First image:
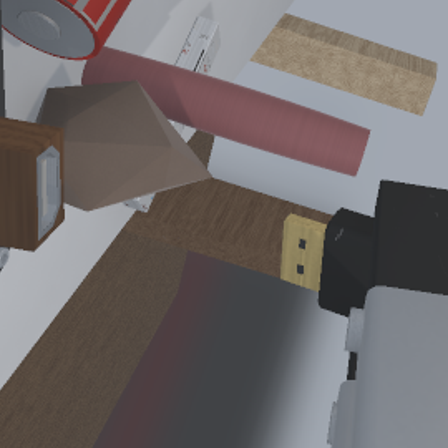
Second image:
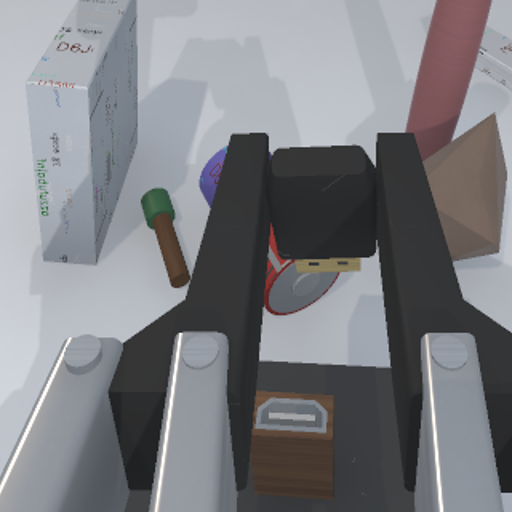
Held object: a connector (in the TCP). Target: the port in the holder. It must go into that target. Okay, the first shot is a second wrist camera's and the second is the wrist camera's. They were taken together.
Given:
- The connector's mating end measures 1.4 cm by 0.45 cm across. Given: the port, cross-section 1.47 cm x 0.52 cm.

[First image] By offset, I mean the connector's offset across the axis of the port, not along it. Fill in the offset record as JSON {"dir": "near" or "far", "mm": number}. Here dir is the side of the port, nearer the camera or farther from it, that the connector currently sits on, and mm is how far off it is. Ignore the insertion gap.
{"dir": "far", "mm": 12.5}

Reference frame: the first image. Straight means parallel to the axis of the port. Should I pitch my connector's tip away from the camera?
No.

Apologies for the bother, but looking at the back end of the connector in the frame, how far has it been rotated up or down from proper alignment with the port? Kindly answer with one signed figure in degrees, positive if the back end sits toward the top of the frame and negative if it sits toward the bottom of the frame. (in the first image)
-7°

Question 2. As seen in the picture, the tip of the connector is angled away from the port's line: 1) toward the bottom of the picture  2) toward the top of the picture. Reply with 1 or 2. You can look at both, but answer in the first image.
2

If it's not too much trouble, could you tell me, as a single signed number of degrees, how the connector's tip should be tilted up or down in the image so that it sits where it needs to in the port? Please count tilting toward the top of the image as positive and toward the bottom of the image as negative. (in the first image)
-7°

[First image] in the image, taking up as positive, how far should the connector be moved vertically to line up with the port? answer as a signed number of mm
+2.0 mm

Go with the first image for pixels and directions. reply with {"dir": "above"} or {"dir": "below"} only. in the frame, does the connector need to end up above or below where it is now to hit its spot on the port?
{"dir": "above"}

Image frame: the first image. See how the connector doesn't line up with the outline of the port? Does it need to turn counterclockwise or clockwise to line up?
clockwise
